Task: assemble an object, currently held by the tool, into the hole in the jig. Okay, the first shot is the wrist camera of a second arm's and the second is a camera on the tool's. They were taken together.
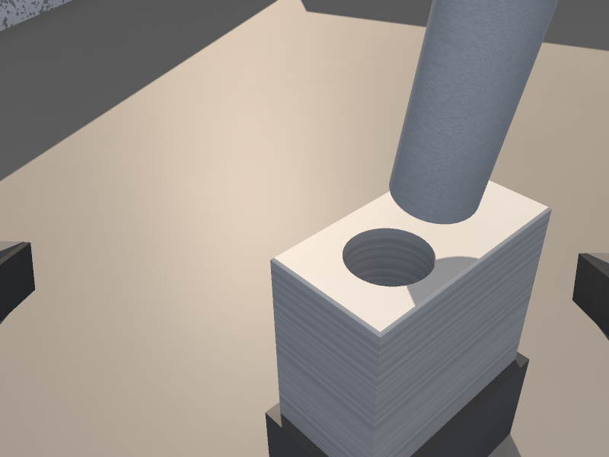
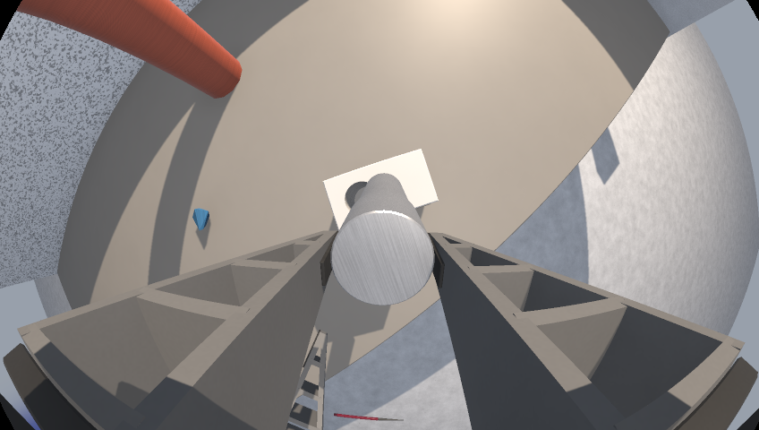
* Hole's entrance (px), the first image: (388, 255)
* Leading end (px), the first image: (434, 191)
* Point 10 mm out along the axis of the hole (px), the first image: (390, 229)
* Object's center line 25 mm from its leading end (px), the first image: (454, 125)
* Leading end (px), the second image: (383, 191)
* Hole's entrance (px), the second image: (362, 198)
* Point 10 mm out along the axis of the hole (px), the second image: (360, 198)
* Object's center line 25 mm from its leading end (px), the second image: (383, 197)
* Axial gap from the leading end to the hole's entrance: 15 mm
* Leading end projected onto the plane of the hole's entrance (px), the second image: (384, 192)
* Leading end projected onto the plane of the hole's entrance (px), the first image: (429, 231)

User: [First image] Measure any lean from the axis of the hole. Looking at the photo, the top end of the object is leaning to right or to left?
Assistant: right

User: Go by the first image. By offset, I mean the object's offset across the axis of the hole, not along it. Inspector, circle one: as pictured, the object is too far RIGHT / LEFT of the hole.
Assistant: Right

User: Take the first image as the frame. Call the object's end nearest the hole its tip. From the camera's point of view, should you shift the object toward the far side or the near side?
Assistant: The near side

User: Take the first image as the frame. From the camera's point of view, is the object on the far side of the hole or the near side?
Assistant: The far side

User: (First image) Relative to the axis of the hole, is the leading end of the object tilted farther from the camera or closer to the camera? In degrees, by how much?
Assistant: 9° farther

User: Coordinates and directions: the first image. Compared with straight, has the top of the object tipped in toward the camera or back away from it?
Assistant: It has tipped 9 degrees in toward the camera.
